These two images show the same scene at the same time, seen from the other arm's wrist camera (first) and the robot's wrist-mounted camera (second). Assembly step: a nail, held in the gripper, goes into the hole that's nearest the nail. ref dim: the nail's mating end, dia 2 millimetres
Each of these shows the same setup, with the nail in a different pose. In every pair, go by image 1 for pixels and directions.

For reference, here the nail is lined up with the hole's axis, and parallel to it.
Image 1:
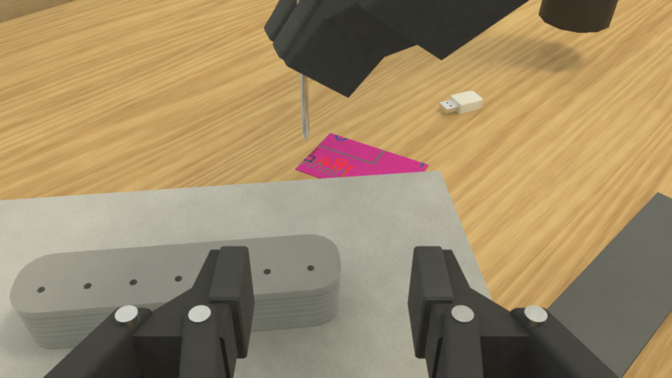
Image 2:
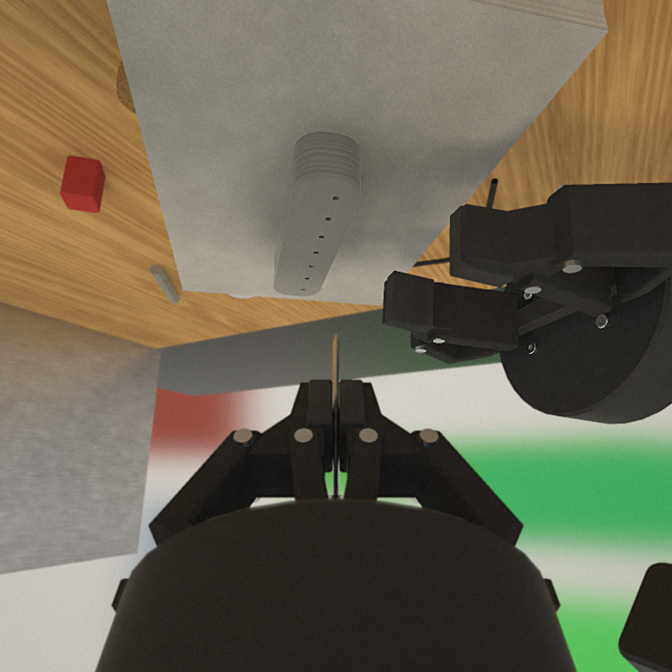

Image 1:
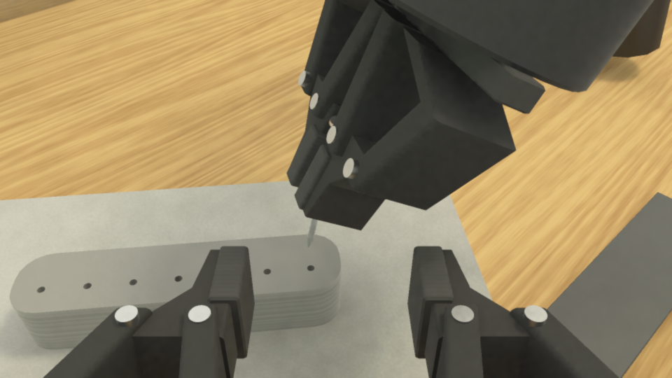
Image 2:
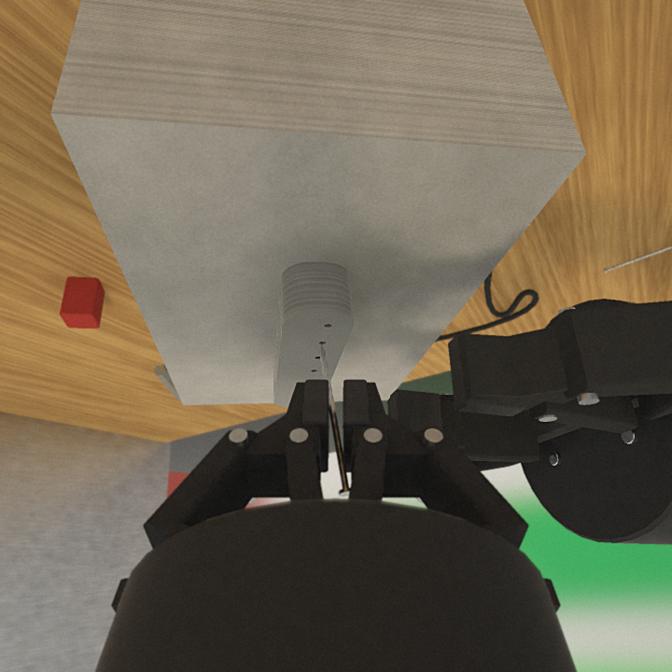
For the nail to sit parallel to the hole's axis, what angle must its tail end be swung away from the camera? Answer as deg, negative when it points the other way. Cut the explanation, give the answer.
3
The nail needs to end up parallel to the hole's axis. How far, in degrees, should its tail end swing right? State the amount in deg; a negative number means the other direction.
-10
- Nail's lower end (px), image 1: [308, 247]
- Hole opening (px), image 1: [310, 268]
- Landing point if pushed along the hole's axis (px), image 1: [308, 261]
